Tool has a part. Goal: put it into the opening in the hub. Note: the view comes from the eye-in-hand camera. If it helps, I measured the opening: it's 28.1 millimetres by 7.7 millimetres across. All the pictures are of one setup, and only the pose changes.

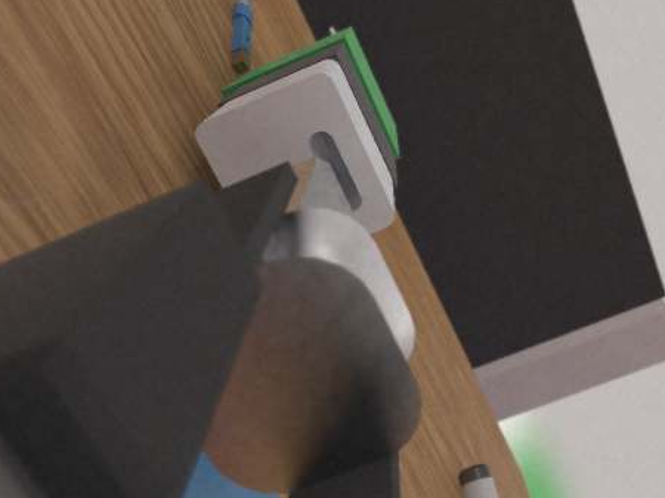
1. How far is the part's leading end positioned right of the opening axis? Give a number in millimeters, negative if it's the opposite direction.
0
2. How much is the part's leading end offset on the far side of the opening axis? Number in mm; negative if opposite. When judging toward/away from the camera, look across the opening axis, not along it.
0
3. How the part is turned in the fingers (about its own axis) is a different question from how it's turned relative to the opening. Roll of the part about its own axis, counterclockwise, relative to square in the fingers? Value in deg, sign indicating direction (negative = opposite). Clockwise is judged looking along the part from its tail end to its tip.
0
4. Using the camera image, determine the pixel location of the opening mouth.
x=335, y=172

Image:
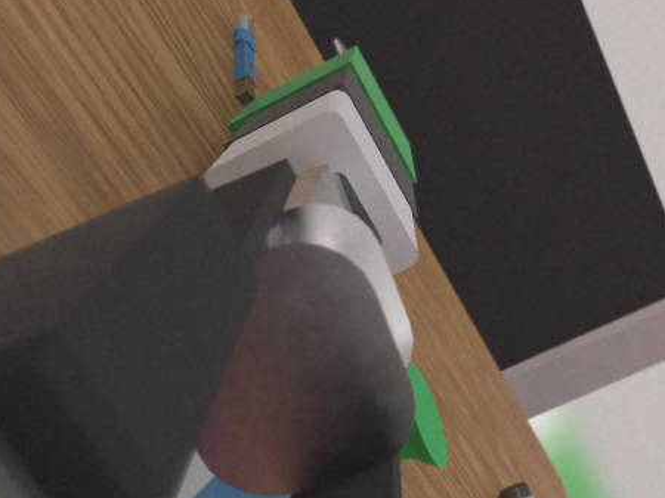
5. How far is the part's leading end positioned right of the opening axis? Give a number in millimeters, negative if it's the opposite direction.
-4
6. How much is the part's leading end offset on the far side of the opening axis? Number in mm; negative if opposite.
-4
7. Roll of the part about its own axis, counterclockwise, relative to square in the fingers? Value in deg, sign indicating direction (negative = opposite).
-3
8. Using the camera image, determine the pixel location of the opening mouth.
x=352, y=213

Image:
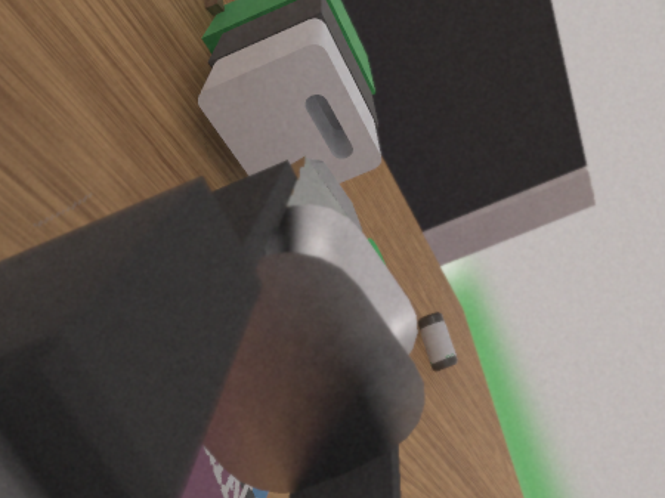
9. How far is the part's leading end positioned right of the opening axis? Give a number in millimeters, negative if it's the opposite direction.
0
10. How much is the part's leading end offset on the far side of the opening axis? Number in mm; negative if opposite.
0
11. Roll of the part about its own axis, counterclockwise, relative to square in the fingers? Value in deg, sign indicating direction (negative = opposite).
8
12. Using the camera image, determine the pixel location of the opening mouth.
x=329, y=128

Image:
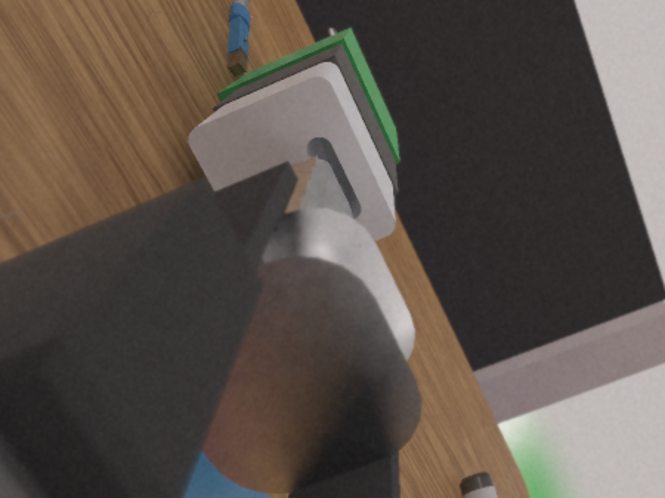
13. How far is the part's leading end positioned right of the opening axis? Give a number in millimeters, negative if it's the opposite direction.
0
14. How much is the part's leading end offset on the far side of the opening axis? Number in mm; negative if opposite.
0
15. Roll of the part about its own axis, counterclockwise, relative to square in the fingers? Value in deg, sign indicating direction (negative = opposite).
0
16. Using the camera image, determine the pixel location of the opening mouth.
x=334, y=179

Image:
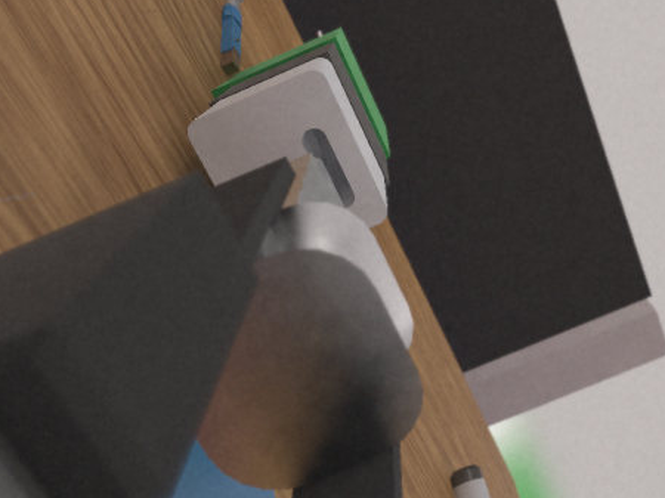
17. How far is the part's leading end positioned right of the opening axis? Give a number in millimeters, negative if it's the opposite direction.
0
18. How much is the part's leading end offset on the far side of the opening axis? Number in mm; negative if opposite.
0
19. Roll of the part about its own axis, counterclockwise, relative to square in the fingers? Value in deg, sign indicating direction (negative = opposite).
0
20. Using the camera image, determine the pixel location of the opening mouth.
x=328, y=169

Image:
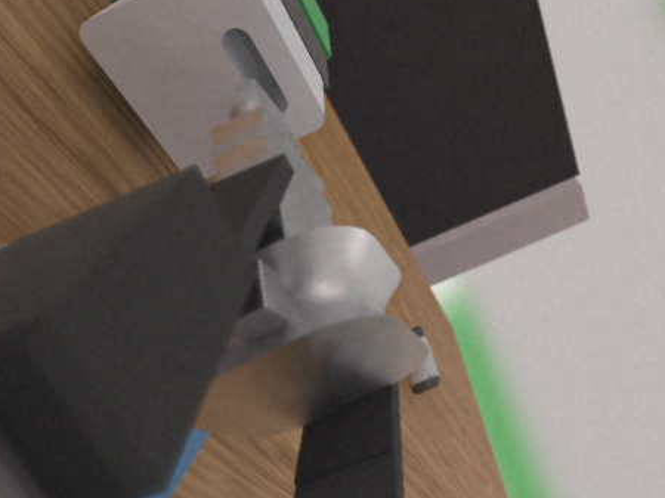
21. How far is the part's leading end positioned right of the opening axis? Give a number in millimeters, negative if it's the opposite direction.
3
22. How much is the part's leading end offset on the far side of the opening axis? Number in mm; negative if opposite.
2
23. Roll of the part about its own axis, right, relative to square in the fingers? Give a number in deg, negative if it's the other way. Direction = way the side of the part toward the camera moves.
-2
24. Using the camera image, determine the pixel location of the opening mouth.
x=256, y=74

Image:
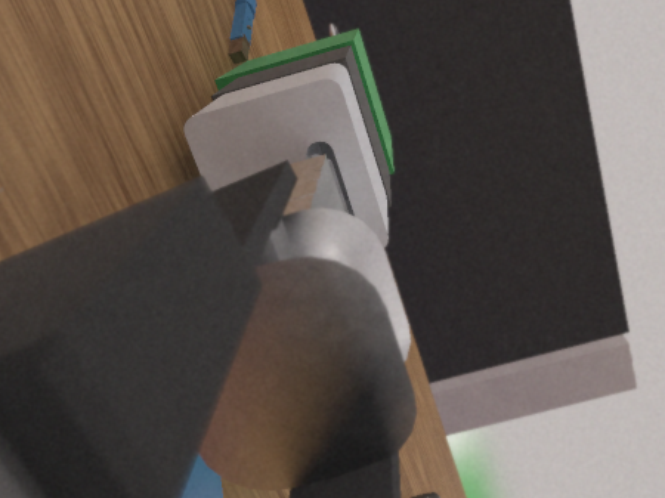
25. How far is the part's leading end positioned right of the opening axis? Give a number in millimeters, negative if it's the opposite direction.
0
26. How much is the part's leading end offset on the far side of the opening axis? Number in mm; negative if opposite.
0
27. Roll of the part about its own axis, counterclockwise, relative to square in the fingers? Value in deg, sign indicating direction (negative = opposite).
-7
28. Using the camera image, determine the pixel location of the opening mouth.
x=331, y=187

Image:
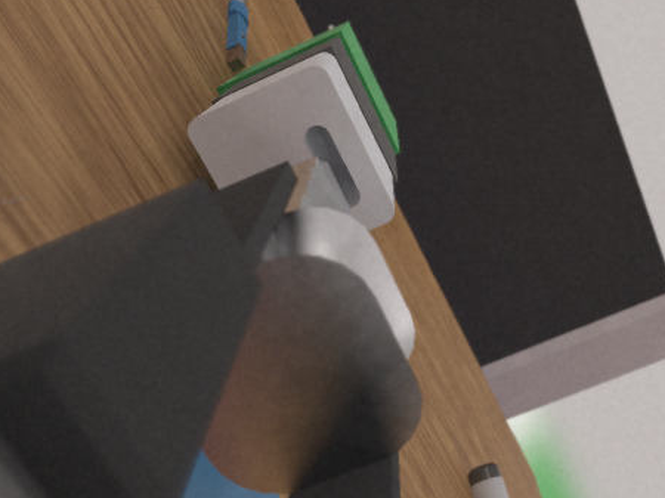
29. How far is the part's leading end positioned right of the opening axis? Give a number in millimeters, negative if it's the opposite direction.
1
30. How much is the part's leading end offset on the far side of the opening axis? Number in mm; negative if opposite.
3
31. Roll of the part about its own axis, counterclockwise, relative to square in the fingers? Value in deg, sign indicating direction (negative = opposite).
0
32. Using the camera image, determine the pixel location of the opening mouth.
x=332, y=167
